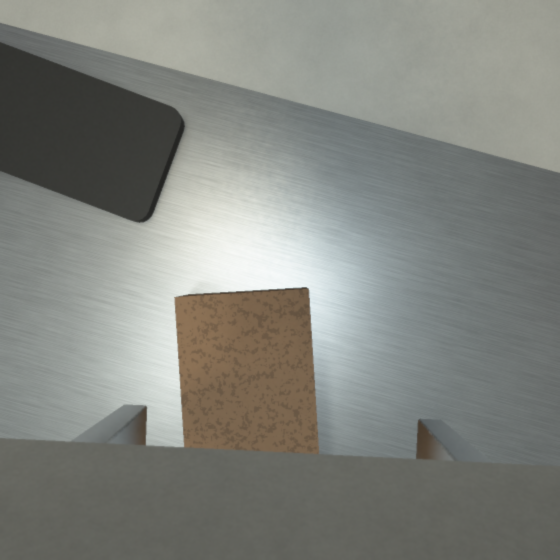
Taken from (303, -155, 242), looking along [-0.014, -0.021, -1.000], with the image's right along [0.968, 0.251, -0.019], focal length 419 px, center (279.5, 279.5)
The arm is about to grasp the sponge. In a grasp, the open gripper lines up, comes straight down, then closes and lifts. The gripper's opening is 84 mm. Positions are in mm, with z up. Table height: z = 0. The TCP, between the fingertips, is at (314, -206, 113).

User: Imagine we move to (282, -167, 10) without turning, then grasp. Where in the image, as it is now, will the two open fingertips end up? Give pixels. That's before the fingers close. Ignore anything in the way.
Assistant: (169, 281) and (321, 288)

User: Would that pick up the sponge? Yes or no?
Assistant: Yes
